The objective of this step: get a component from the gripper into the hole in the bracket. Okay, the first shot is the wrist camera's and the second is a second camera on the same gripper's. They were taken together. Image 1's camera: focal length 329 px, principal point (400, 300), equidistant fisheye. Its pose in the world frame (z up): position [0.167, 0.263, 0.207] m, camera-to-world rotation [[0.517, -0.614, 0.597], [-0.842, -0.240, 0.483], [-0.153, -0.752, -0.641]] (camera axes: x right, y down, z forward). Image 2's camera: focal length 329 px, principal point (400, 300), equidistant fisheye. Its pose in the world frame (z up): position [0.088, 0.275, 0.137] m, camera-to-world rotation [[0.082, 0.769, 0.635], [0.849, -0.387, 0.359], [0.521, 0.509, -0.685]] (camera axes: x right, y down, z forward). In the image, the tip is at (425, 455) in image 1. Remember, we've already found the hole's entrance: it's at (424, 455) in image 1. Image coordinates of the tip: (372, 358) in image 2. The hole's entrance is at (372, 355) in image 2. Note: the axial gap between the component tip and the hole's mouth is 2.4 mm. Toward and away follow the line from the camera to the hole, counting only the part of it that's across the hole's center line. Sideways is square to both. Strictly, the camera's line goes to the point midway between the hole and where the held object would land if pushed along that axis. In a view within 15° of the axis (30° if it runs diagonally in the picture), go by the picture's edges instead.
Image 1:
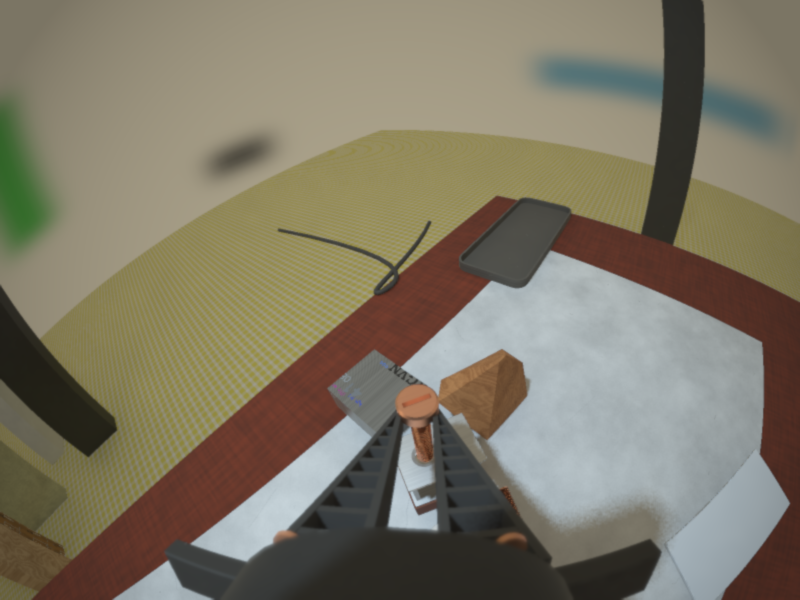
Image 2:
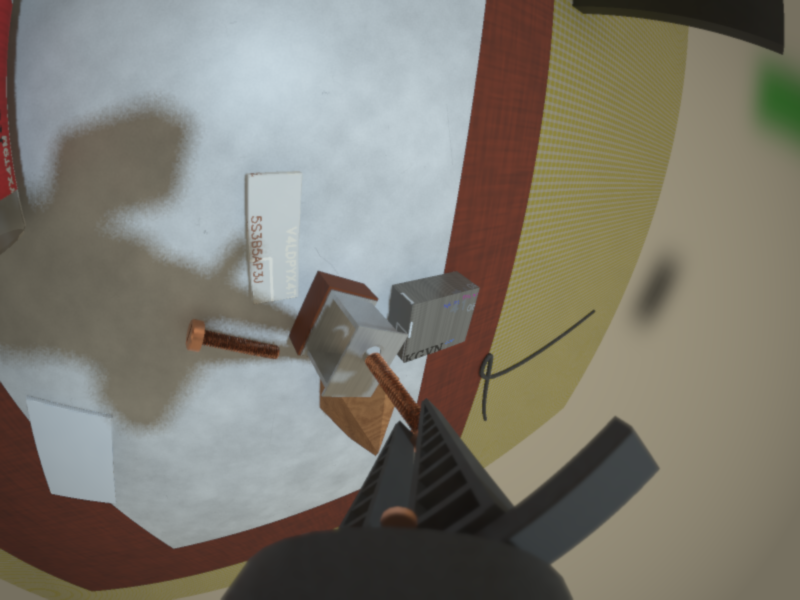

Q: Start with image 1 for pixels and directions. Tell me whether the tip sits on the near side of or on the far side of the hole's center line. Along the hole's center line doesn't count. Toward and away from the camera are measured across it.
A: near side
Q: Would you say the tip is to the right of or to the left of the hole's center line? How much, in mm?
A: right, 1 mm
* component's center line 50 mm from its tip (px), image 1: (418, 413)
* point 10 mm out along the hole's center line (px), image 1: (422, 448)
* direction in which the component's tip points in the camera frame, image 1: [0.12, 0.76, 0.63]
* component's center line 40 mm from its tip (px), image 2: (410, 412)
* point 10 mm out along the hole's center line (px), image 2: (381, 367)
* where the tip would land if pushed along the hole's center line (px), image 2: (370, 356)
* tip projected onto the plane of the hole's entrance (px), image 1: (425, 456)
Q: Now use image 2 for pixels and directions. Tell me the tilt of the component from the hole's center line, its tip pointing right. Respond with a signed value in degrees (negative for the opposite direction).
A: +1
